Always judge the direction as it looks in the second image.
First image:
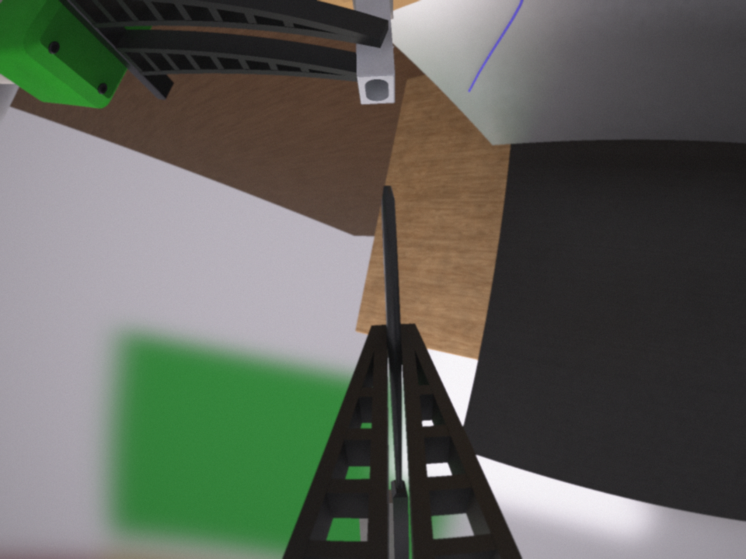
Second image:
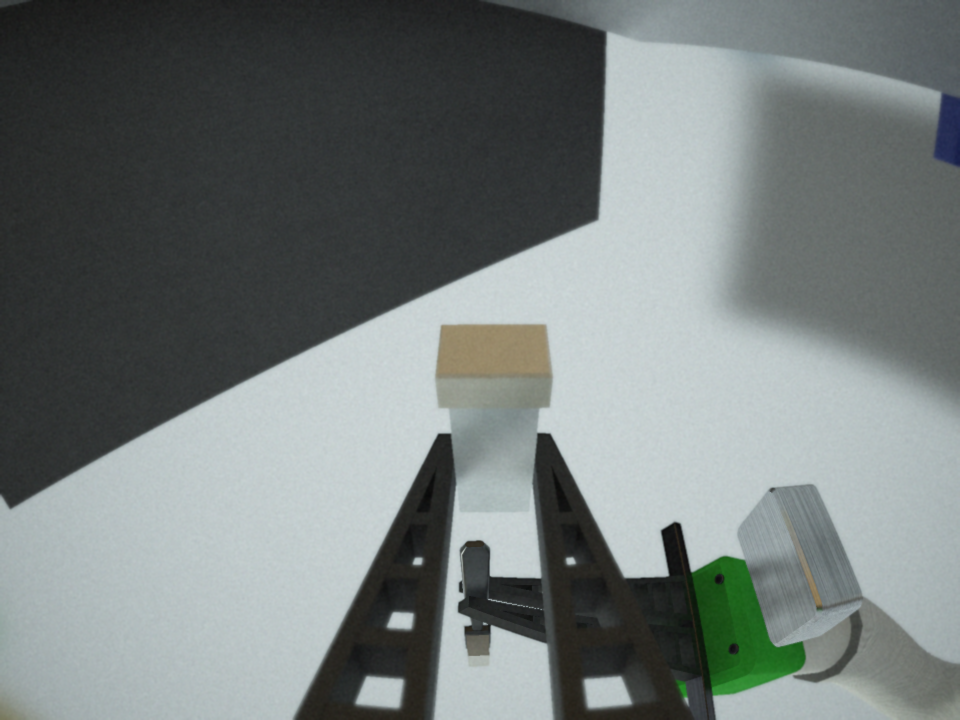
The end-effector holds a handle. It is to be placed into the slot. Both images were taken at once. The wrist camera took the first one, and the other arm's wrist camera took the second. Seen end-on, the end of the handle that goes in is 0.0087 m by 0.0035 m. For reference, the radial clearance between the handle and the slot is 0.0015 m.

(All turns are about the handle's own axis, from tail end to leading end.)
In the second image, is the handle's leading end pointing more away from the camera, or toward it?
toward

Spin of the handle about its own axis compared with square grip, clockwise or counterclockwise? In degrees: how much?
counterclockwise, 3.5°
